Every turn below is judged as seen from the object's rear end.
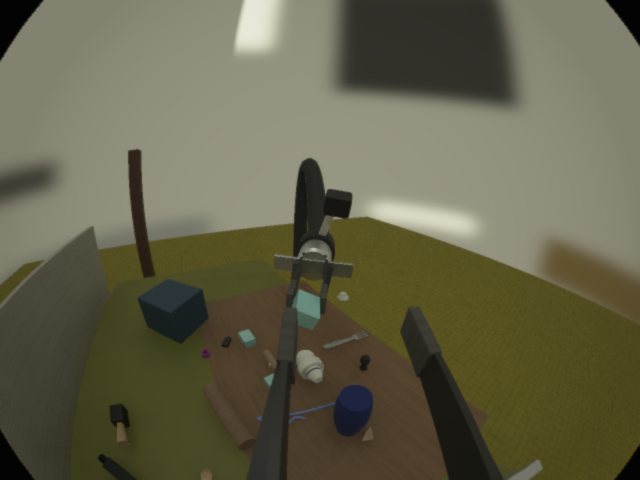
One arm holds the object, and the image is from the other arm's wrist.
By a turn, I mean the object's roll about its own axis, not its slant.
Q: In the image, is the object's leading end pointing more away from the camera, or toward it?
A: toward
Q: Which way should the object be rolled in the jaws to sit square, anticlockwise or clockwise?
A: clockwise
